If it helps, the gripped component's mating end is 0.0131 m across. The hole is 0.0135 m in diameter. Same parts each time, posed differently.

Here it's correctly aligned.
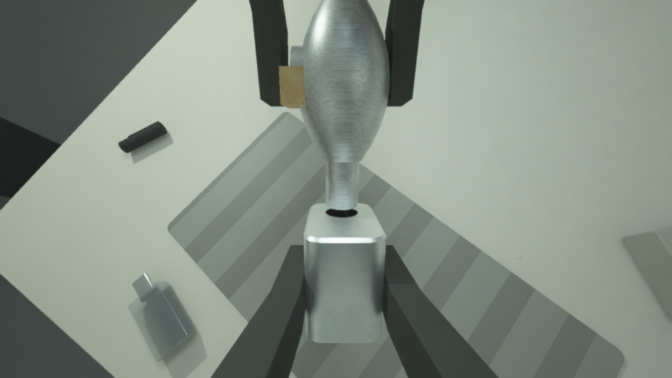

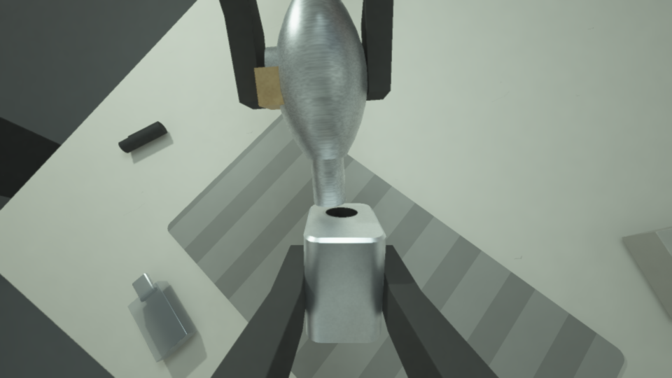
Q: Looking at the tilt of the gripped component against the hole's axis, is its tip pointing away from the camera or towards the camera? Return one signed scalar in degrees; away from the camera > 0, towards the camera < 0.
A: 0
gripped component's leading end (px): (330, 202)
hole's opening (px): (341, 212)

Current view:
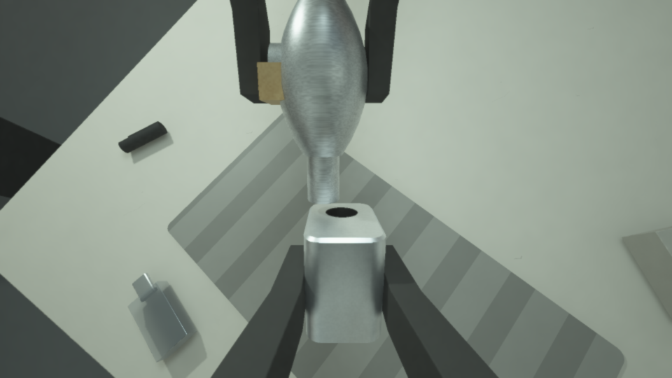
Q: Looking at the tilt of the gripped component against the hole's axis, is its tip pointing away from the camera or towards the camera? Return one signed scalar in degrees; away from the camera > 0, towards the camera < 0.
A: 0
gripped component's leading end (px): (323, 199)
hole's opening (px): (341, 212)

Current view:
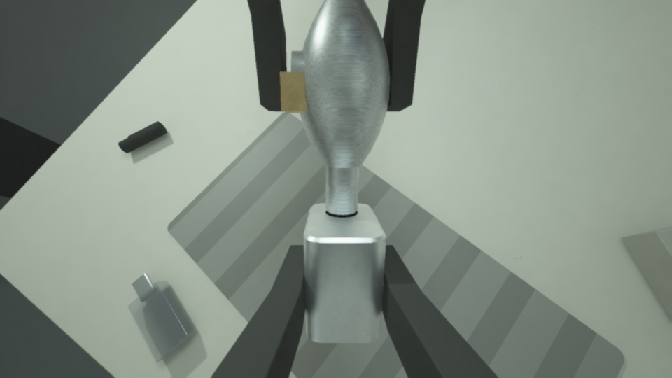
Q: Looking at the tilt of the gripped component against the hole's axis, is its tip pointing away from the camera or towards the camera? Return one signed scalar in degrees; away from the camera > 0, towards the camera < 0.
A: 1
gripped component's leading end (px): (341, 209)
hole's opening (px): (341, 212)

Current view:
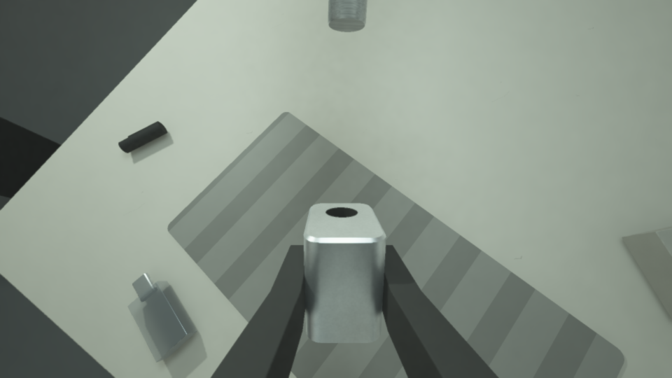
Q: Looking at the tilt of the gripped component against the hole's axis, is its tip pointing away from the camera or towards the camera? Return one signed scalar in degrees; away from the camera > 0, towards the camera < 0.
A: 0
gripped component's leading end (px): (346, 25)
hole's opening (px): (341, 212)

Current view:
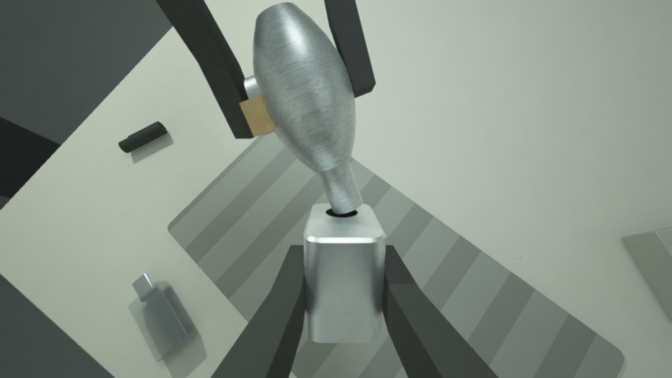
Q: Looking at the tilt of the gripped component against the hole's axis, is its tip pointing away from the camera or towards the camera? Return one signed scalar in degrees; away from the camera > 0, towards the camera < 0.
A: 3
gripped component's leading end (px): (348, 206)
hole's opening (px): (341, 212)

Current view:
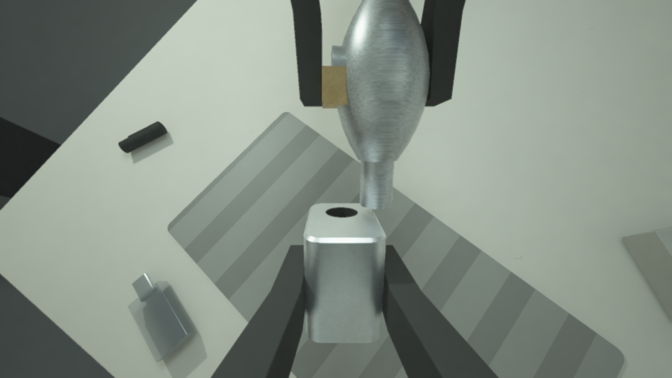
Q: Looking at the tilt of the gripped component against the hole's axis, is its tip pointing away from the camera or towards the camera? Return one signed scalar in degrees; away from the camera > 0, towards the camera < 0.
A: 0
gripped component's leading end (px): (375, 204)
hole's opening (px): (341, 212)

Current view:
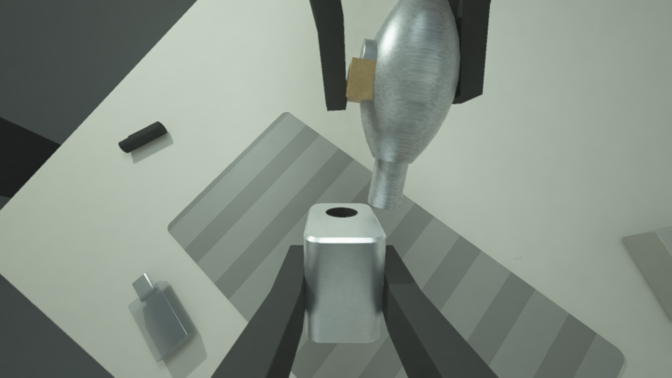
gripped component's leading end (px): (383, 204)
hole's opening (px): (341, 212)
